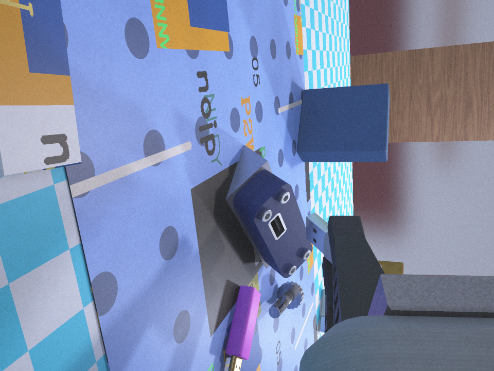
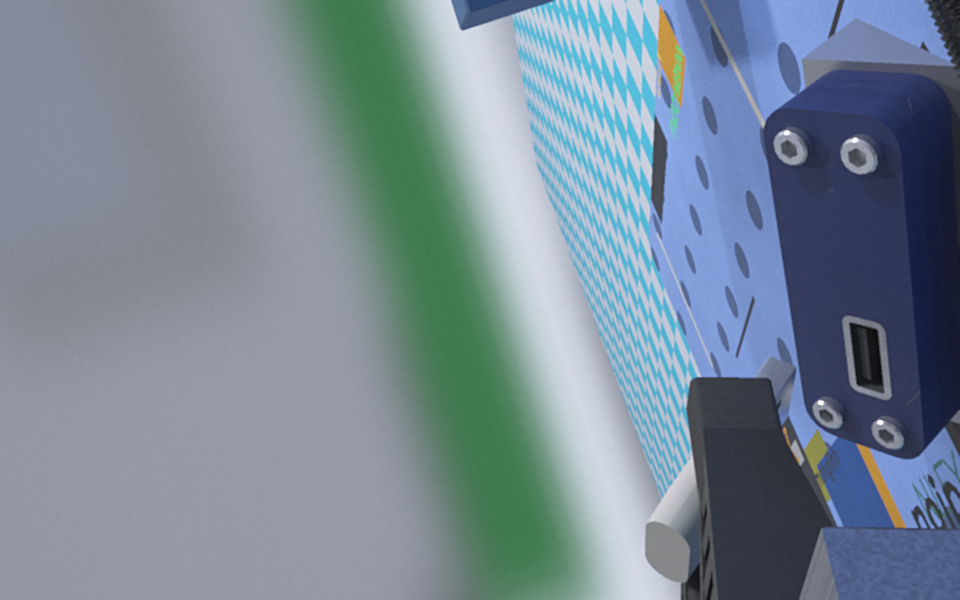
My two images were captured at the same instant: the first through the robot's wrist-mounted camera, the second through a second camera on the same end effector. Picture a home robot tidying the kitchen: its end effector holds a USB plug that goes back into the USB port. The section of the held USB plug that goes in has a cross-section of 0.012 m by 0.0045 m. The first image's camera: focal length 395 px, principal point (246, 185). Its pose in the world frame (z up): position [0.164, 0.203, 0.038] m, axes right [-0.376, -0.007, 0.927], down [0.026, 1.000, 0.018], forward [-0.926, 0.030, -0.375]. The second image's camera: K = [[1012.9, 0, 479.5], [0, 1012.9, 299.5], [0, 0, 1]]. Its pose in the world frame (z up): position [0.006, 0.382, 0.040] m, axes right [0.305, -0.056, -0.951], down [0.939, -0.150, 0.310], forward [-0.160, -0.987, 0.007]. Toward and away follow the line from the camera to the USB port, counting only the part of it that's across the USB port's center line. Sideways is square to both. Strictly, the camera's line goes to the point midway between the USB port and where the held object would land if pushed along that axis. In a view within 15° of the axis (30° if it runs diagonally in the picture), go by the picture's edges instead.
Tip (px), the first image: (310, 225)
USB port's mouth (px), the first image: (277, 226)
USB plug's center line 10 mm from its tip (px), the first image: (326, 239)
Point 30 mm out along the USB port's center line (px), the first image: (334, 269)
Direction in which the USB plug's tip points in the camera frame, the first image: [-0.52, -0.47, 0.71]
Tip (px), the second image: (779, 385)
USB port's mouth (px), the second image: (867, 358)
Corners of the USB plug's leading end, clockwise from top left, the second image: (769, 354), (797, 366), (788, 416), (761, 403)
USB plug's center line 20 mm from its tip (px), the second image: (716, 478)
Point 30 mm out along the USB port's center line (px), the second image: (750, 475)
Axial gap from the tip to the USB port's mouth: 11 mm
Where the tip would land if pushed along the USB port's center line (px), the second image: (818, 348)
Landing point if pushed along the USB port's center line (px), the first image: (291, 212)
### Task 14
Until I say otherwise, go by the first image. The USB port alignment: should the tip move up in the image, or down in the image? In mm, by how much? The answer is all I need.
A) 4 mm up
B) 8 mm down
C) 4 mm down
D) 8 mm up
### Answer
B
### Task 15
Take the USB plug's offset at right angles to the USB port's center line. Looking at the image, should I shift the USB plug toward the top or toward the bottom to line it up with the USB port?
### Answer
Shift it toward the bottom of the image.
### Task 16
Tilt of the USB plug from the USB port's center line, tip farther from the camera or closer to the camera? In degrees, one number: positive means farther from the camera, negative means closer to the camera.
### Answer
+7.8
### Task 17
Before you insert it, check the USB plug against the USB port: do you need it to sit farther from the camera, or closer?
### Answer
Closer
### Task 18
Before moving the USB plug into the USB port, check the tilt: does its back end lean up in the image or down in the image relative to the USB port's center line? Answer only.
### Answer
Down
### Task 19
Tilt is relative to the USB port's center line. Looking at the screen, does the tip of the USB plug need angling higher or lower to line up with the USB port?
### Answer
Lower
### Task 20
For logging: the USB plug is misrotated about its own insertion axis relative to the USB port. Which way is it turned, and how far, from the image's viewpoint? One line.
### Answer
clockwise 17.7 degrees
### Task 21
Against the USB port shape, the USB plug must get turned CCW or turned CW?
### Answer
CCW
